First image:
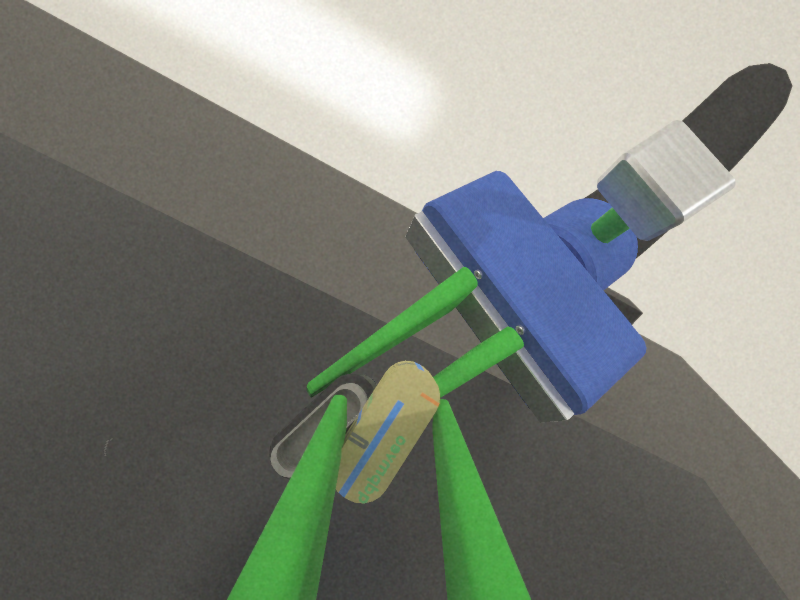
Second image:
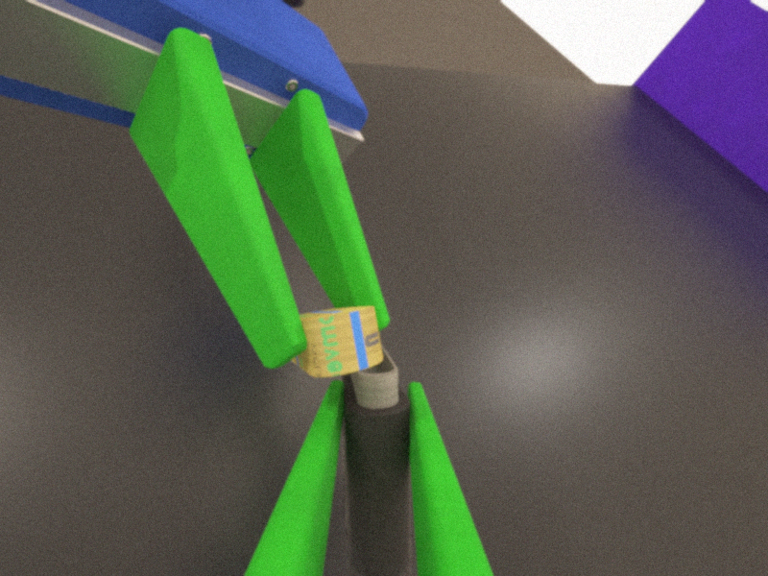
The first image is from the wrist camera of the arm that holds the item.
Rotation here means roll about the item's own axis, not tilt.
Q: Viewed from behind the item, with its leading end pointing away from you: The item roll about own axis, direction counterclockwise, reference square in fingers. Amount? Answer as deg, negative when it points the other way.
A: -31
